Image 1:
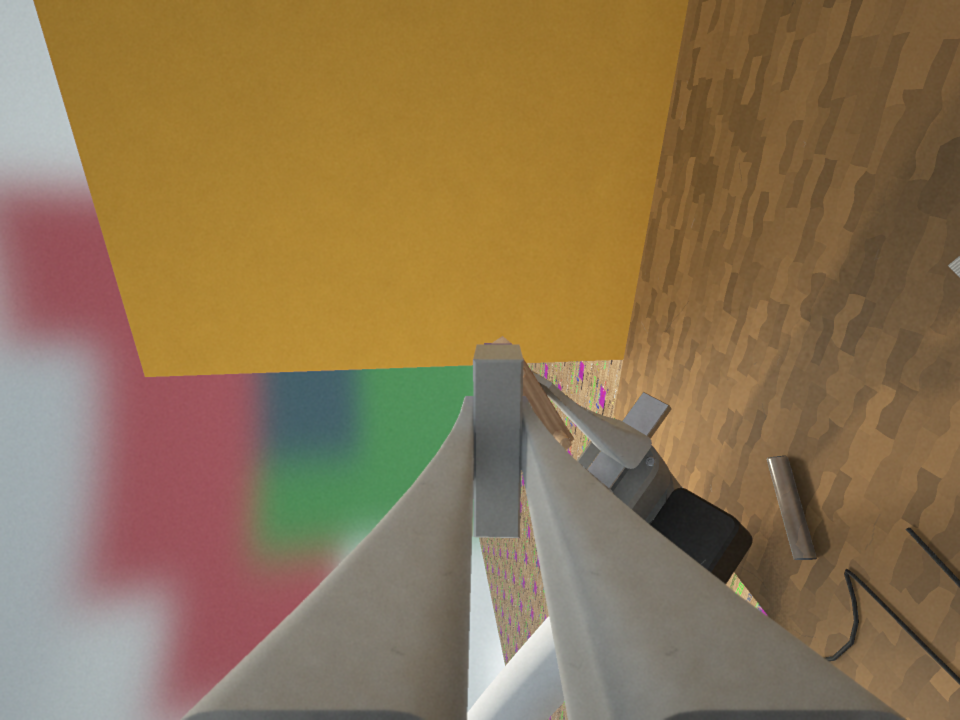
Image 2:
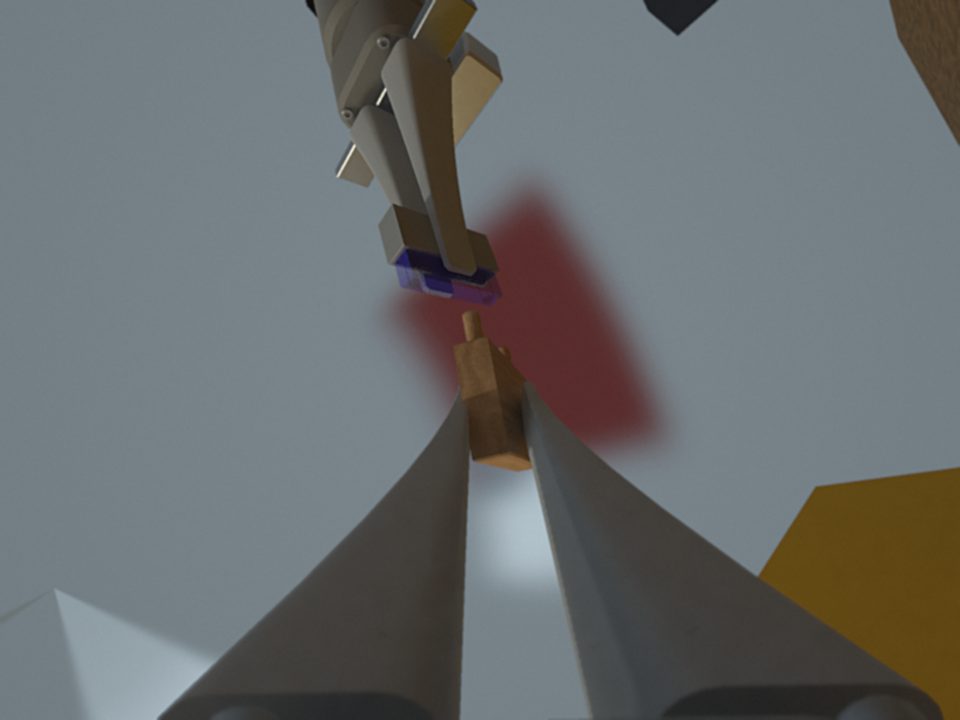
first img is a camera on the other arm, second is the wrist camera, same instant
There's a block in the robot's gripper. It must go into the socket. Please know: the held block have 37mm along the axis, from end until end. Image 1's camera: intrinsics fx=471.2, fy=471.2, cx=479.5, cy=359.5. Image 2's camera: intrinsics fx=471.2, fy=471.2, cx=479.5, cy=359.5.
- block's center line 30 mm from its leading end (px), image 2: (508, 437)
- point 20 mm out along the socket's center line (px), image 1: (497, 391)

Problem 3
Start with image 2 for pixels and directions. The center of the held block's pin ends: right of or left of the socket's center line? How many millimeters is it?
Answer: right, 5.7 mm

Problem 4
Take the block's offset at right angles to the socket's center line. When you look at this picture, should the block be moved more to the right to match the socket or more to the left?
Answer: left
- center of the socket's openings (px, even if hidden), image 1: (497, 411)
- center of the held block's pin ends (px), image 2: (488, 332)

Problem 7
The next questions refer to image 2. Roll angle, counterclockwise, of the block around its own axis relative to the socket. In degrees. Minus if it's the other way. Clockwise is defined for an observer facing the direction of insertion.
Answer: -32.7

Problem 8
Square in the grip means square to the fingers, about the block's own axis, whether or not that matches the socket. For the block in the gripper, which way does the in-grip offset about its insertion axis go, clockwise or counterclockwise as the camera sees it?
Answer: counterclockwise

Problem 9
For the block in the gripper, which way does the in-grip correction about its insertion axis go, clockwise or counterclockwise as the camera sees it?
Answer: clockwise
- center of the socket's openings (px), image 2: (455, 291)
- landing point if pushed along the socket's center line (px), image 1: (553, 441)
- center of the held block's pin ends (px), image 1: (543, 409)
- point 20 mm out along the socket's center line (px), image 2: (471, 341)
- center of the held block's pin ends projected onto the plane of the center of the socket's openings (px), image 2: (461, 255)
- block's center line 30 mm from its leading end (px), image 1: (523, 386)
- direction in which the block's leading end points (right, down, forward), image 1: [0.14, 0.20, -0.97]

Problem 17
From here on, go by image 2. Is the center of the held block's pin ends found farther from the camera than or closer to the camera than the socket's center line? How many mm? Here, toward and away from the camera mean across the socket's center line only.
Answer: closer, 17.1 mm

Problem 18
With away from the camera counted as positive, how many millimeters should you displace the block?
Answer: 17.1 mm

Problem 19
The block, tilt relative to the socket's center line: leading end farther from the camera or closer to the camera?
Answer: closer

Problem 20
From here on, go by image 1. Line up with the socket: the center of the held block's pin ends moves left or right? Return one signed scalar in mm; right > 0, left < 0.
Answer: -14.0

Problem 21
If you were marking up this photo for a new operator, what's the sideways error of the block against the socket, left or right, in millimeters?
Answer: Right, 14.0 mm
